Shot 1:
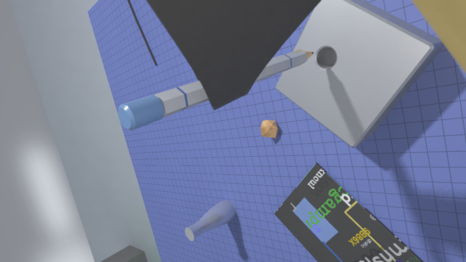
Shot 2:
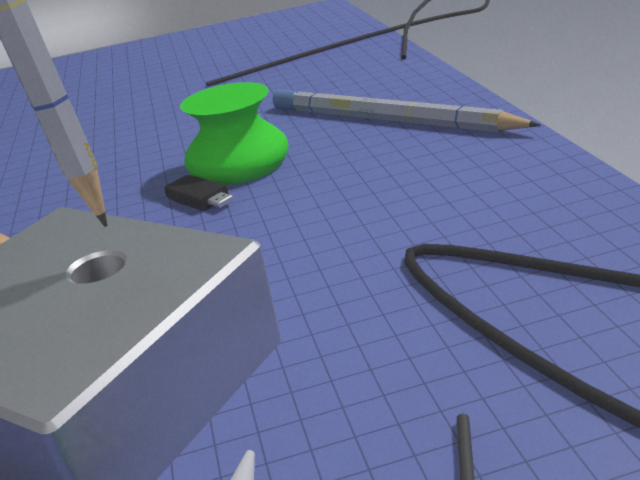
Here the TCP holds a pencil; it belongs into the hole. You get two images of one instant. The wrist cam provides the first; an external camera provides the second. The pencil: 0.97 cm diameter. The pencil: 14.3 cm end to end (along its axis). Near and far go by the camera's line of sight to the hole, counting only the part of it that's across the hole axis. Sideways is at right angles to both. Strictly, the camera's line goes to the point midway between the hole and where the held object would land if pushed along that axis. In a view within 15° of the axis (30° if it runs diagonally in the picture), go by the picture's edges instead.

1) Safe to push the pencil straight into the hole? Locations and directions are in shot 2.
Not yet. Tilt the pencil's rear end 5° right, pivoting on its leading end. Move the pencil 5.7 mm left and 2.3 mm towards the camera. Then guide it straight in.
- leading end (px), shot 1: (313, 52)
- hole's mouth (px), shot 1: (325, 58)
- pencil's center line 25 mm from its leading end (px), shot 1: (294, 59)
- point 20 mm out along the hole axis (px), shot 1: (311, 60)
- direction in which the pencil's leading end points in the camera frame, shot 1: [0.64, -0.34, 0.69]
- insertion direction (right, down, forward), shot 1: [0.68, -0.26, 0.69]
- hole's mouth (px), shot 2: (96, 266)
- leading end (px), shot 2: (105, 226)
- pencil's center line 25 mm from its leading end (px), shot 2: (68, 143)
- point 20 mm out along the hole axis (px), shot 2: (73, 201)
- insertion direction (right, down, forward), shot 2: [0.15, 0.86, 0.49]
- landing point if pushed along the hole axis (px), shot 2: (116, 256)
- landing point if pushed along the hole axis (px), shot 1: (320, 51)
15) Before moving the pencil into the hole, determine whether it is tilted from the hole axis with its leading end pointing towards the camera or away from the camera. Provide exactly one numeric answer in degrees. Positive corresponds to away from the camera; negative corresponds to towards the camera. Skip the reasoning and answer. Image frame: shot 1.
1
